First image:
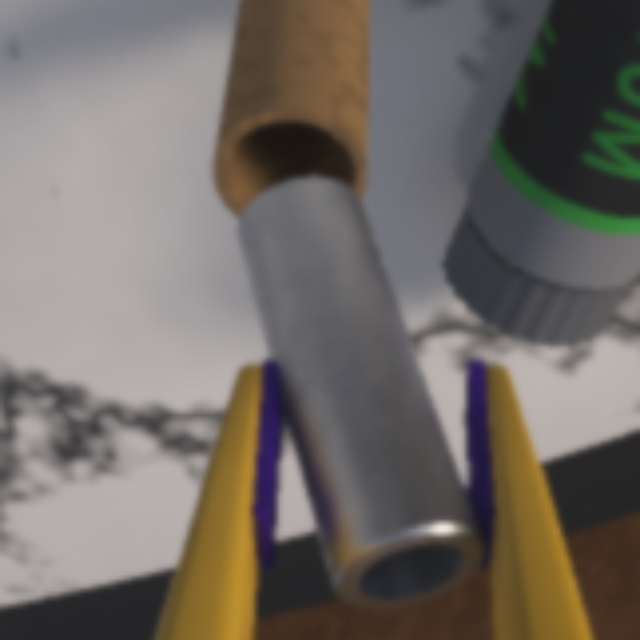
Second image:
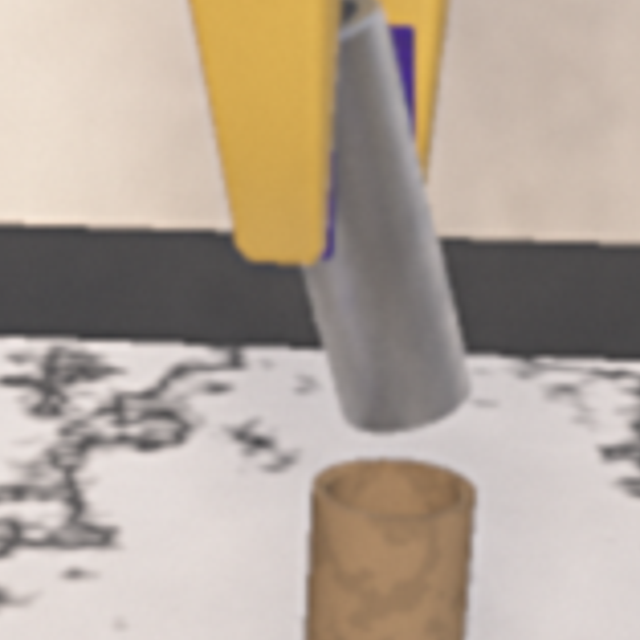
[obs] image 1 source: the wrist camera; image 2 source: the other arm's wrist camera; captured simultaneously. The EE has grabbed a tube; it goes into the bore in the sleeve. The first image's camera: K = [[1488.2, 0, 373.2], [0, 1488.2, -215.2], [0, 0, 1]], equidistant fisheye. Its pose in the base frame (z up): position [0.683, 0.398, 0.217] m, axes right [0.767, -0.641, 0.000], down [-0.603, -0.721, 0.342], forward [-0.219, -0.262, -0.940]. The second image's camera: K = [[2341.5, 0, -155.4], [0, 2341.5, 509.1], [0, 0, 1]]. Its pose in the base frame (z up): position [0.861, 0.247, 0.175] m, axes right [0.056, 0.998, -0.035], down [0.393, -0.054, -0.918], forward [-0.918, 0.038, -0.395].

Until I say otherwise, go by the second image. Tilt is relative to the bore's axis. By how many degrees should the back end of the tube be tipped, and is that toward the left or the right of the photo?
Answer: 15°, toward the right.
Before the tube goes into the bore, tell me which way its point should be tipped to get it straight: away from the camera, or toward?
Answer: Toward
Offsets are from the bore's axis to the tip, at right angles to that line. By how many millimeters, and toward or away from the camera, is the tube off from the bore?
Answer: 2 mm toward the camera.
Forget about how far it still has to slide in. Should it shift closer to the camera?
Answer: No
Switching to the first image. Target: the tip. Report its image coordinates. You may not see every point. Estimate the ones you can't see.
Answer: (300, 224)
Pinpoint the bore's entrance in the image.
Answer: (289, 175)
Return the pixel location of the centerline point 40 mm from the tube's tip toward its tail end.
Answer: (390, 506)
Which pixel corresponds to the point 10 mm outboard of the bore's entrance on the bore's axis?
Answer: (285, 223)
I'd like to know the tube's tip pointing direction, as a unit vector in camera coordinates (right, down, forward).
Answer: [-0.25, -0.49, 0.84]
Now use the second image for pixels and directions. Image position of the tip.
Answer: (406, 398)
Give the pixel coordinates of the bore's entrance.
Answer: (393, 487)
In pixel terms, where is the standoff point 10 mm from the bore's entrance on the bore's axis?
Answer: (398, 409)
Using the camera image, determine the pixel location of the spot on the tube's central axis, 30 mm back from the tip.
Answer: (348, 168)
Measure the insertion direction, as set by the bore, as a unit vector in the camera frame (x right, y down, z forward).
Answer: [0.03, 0.92, 0.39]
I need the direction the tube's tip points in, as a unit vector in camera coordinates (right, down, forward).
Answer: [0.32, 0.83, 0.46]
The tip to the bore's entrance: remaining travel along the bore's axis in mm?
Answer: 12 mm
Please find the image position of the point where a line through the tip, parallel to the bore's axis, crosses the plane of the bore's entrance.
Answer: (399, 496)
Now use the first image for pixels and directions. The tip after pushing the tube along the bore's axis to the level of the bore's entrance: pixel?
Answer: (304, 164)
